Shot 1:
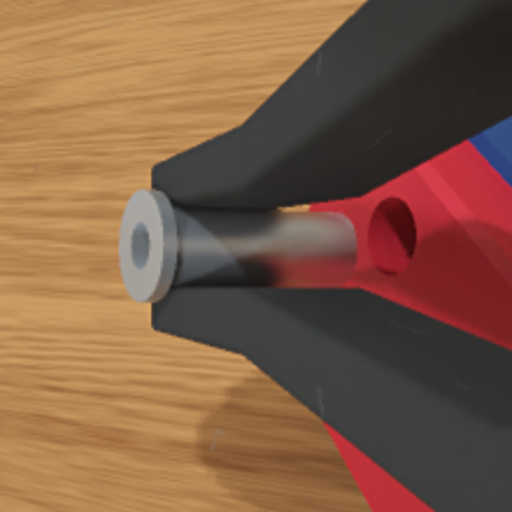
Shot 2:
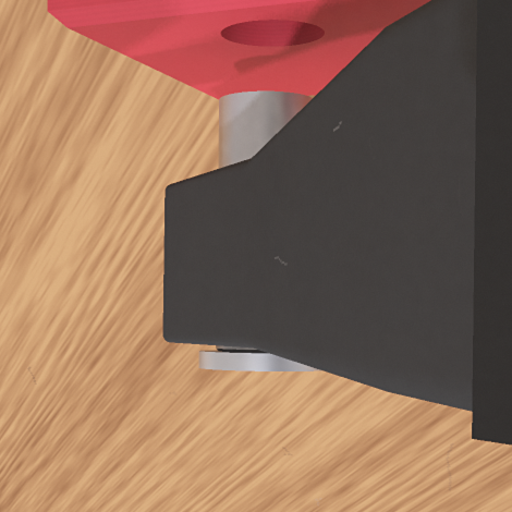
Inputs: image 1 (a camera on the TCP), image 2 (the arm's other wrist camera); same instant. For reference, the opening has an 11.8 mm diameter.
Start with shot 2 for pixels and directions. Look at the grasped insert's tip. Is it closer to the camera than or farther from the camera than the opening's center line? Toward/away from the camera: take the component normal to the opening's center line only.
Farther

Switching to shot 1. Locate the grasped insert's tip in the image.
(335, 250)

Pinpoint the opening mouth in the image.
(391, 236)

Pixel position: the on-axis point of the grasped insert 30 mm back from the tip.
(151, 246)

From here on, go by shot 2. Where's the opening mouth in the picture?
(272, 33)

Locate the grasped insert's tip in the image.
(266, 100)

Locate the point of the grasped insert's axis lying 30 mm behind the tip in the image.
(262, 354)

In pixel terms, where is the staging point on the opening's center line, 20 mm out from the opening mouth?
(270, 209)

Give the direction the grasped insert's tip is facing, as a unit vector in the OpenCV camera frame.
[0.01, -1.00, 0.01]

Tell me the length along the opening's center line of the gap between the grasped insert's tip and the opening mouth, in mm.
6.5 mm

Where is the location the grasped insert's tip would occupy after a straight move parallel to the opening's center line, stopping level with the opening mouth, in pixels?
(267, 45)

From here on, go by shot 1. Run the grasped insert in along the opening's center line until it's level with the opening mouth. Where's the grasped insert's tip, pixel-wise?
(370, 251)

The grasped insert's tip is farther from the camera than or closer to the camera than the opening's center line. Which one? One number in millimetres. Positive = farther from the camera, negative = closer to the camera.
5.0

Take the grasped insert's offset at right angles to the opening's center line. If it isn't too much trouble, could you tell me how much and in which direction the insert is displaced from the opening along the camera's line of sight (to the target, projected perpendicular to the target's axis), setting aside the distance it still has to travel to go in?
5.0 mm away from the camera

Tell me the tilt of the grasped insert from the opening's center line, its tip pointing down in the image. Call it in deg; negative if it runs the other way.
0

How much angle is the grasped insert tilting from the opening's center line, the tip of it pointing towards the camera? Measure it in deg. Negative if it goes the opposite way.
1

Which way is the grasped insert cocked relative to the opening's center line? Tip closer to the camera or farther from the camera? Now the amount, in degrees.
Closer, 1°
